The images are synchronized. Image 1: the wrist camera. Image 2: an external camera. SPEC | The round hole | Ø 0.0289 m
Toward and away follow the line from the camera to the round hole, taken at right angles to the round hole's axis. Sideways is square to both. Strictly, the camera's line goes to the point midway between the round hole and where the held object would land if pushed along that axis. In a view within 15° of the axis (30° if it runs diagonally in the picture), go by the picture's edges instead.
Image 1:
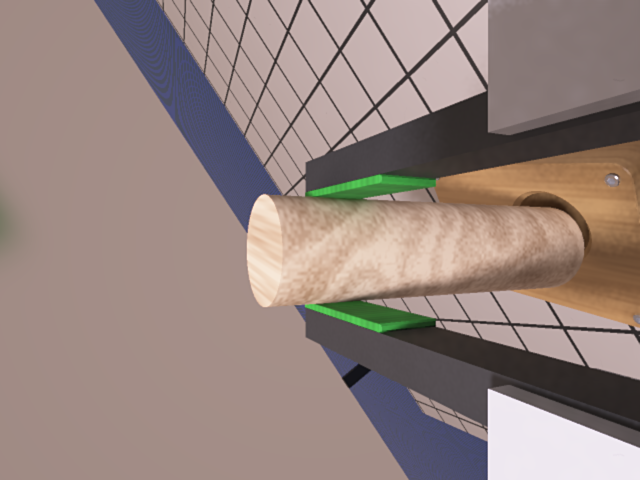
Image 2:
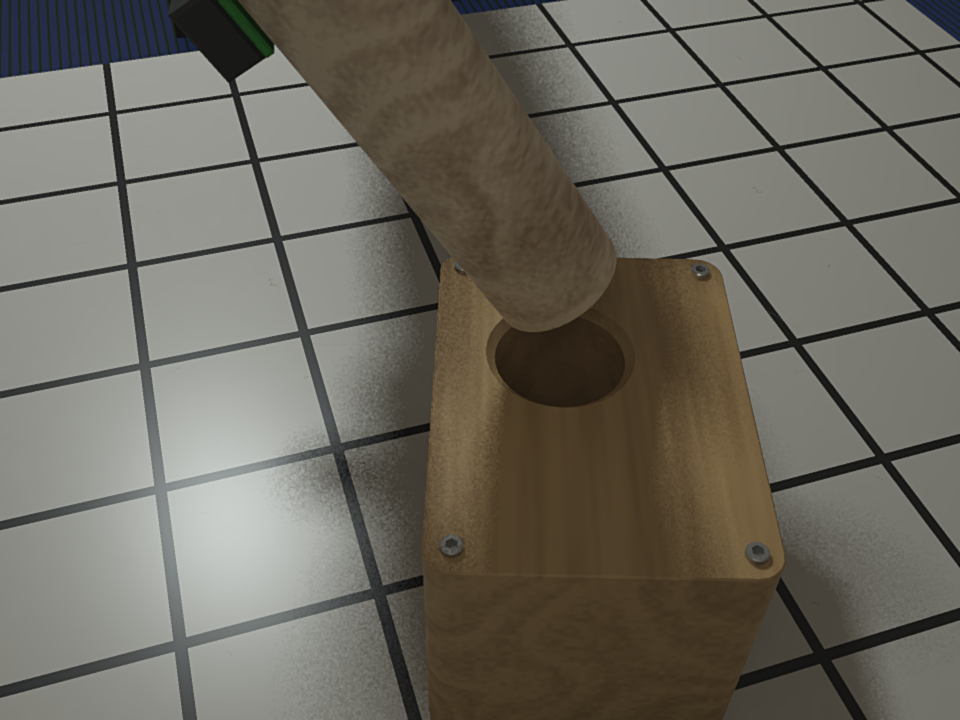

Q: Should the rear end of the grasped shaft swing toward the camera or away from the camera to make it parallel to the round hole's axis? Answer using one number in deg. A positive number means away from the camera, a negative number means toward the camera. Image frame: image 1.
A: 21

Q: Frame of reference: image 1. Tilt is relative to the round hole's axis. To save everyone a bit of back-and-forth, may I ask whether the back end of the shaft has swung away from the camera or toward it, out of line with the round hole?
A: Toward

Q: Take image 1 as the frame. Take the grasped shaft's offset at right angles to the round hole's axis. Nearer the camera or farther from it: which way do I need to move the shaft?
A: Farther from it.

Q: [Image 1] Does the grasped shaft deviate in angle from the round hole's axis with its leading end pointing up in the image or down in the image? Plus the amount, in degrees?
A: Down, 25°
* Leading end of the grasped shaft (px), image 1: [545, 247]
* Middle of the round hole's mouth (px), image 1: [548, 228]
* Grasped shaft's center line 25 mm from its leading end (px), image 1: [494, 248]
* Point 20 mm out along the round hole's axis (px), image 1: [515, 256]
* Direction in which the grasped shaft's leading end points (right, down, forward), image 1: [0.90, 0.00, 0.43]
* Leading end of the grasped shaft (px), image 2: [556, 278]
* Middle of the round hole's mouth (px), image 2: [560, 352]
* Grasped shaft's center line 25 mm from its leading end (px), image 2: [498, 201]
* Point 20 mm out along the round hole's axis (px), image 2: [567, 283]
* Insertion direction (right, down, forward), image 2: [-0.02, 0.70, 0.71]
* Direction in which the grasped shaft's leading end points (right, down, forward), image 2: [0.52, 0.57, 0.64]
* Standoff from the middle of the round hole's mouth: 13.9 mm
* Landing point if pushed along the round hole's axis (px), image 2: [552, 325]
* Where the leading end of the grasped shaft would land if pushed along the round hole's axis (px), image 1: [568, 227]
